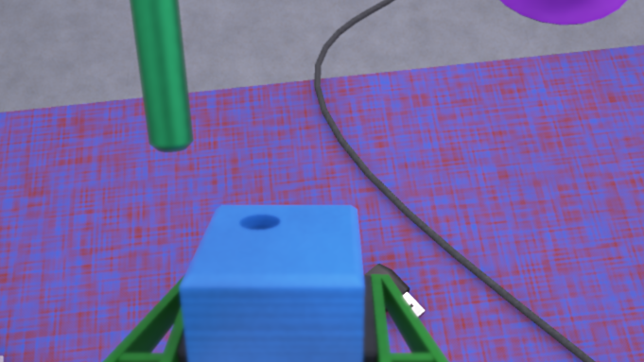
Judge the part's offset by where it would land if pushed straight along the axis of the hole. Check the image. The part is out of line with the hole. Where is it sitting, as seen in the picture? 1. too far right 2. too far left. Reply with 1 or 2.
2
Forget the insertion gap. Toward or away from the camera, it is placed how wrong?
Too much toward the camera
